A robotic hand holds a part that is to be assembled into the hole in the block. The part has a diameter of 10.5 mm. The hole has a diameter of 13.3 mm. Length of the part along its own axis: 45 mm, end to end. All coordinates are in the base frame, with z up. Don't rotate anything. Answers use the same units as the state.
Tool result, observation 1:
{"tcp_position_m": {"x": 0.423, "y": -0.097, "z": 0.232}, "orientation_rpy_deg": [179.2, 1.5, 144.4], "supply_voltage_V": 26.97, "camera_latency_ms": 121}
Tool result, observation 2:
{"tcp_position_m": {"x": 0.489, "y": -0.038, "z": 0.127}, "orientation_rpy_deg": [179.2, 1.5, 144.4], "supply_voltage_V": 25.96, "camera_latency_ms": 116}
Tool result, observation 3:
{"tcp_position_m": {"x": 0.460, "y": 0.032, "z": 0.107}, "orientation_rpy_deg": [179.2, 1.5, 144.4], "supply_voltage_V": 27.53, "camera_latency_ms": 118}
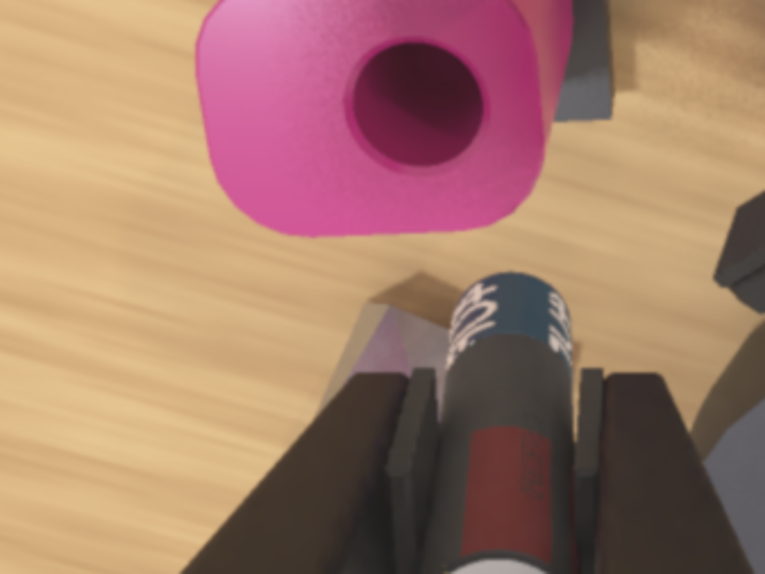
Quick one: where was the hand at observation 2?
{"x": 0.489, "y": -0.038, "z": 0.127}
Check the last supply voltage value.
27.53 V
